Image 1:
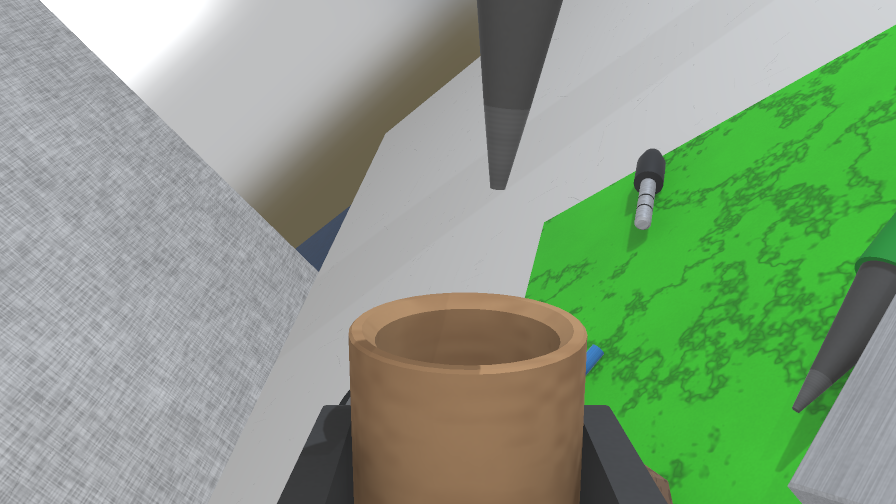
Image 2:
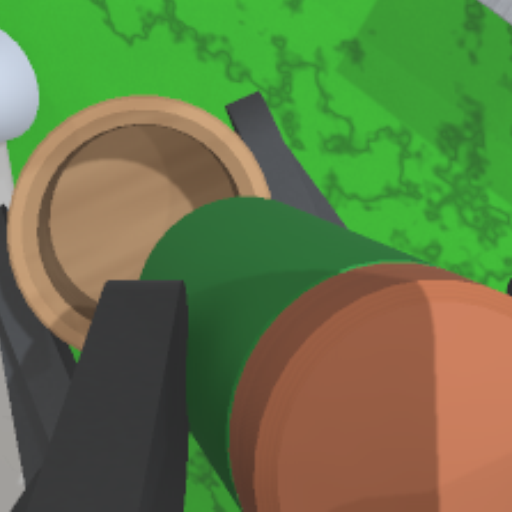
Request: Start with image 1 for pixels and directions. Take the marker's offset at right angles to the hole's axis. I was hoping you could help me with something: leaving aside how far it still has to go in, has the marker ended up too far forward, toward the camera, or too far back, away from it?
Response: forward
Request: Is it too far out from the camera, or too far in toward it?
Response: Too far in toward the camera, 3.6 mm.
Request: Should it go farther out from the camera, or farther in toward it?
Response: Farther out from the camera, 3.6 mm.
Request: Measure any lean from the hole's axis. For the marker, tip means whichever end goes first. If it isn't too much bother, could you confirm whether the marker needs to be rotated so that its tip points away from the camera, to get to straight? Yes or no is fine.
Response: No
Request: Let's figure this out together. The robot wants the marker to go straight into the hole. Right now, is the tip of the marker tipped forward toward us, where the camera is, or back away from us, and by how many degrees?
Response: Back away from us, 4 degrees.
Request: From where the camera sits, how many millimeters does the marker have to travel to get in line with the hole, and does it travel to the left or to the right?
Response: 3.7 mm, to the left
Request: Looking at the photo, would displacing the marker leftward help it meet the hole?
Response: Yes
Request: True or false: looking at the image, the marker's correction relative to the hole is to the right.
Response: False
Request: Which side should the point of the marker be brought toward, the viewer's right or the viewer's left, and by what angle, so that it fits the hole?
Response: The viewer's right, 5°
